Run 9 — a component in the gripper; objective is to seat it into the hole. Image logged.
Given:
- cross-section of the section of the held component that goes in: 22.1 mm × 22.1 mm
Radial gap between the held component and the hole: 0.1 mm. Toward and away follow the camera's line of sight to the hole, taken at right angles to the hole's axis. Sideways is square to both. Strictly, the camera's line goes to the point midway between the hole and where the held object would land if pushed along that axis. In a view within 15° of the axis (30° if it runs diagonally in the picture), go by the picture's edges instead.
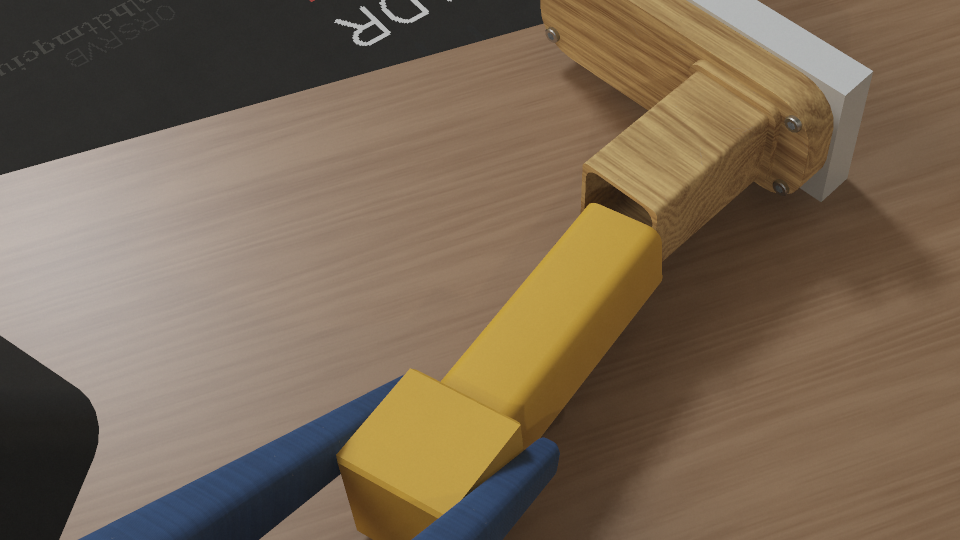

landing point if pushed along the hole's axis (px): (630, 239)
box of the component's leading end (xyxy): [586, 198, 662, 288]
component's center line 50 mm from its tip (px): (515, 379)
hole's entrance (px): (617, 218)
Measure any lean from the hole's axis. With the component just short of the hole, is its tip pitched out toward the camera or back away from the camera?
Back away from the camera
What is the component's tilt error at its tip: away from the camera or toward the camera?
The tip is off by 5° away from the camera.
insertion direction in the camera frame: [0.70, -0.58, 0.41]
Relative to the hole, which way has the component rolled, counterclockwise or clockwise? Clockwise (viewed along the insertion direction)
counterclockwise
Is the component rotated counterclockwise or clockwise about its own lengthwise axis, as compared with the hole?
counterclockwise
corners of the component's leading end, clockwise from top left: (586, 198), (661, 231), (662, 288), (589, 255)
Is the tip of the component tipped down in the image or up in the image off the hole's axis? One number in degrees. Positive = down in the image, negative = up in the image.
-9
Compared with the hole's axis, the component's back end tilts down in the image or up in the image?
down
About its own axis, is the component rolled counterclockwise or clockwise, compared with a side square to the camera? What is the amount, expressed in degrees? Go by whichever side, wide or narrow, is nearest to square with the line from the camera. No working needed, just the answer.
counterclockwise, 26°
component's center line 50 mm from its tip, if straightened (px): (487, 361)
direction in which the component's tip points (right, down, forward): [0.57, -0.66, 0.49]
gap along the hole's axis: 2.1 mm
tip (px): (624, 243)
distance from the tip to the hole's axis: 6.5 mm
